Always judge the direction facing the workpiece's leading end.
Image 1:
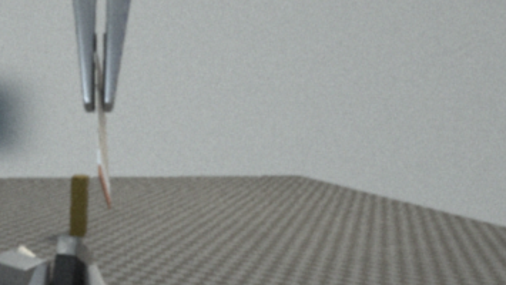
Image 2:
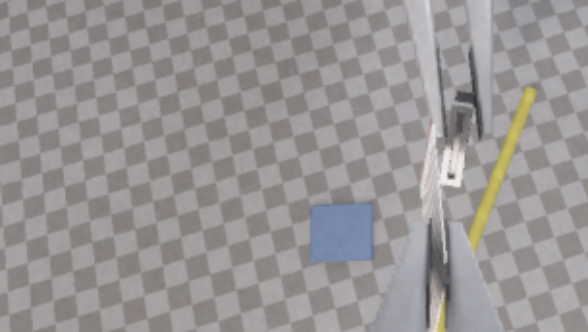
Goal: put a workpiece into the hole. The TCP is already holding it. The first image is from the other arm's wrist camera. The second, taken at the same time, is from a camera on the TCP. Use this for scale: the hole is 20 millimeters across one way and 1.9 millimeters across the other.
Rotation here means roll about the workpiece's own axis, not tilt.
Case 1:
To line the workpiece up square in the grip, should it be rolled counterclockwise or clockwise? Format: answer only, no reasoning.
Clockwise
